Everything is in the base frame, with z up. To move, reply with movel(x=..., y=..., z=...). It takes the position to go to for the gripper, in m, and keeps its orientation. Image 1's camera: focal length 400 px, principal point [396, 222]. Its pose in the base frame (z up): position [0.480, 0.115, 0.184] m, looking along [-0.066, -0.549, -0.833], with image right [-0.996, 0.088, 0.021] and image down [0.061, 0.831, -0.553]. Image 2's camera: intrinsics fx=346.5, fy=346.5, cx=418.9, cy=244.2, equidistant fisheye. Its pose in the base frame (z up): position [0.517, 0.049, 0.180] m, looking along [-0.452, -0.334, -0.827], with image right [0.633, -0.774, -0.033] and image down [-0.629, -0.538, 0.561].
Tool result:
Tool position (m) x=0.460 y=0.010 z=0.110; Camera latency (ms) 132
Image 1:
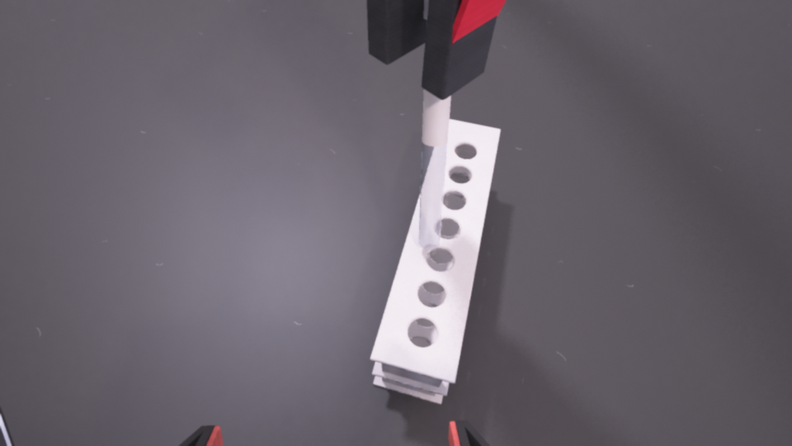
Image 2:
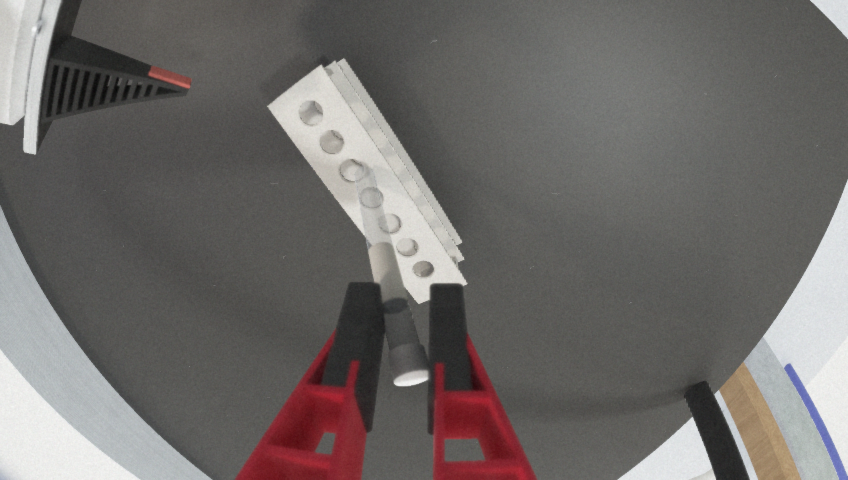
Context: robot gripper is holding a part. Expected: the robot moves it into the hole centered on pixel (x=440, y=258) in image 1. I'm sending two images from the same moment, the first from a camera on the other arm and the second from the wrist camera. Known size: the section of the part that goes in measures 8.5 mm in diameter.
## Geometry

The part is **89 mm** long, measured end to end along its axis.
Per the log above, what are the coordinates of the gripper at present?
x=0.460 y=0.010 z=0.110
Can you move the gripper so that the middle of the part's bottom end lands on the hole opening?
movel(x=0.456, y=0.015, z=0.106)
